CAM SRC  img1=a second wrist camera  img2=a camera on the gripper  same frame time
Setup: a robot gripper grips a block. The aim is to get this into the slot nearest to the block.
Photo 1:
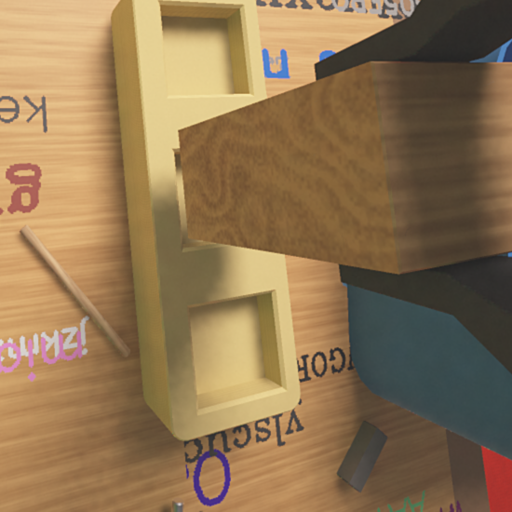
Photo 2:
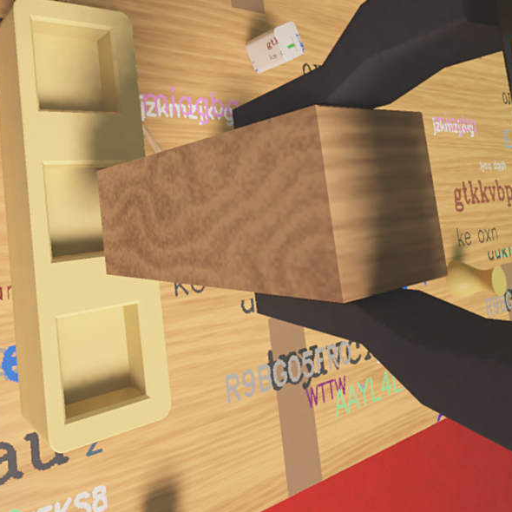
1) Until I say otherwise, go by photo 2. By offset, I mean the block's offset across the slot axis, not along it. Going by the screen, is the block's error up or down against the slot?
The error is down on the screen.
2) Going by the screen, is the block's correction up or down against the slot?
The correction is up on the screen.
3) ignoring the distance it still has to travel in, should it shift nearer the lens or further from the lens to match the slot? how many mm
nearer the lens, 9 mm
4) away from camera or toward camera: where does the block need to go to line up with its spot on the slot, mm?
toward camera, 9 mm
